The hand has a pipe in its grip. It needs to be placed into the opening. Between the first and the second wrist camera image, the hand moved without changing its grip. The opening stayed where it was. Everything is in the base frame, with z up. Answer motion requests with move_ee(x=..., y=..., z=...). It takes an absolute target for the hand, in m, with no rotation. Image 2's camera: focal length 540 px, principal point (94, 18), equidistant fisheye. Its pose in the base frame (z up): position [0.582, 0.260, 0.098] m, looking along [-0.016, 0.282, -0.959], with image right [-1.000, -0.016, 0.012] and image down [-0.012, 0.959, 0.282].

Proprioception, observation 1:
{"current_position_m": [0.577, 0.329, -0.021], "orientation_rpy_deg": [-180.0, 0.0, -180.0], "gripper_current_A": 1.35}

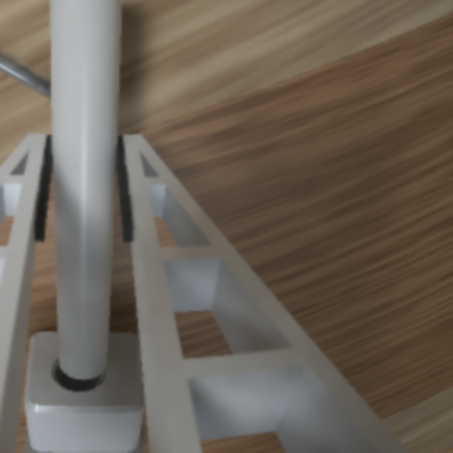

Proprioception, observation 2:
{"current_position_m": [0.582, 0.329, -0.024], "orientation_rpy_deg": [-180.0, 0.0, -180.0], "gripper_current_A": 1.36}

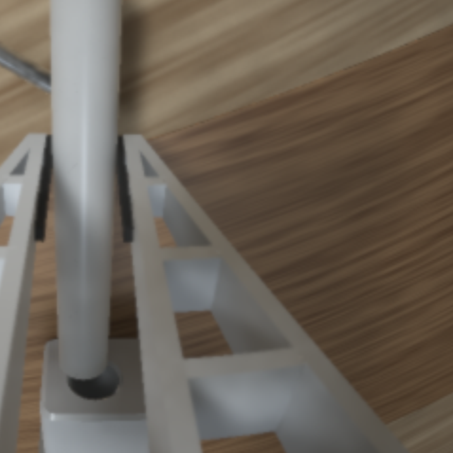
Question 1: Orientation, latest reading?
[-180.0, 0.0, -180.0]
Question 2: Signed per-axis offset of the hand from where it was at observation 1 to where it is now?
[0.005, 0.000, -0.003]
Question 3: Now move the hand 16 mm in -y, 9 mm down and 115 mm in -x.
move_ee(x=0.467, y=0.313, z=-0.033)
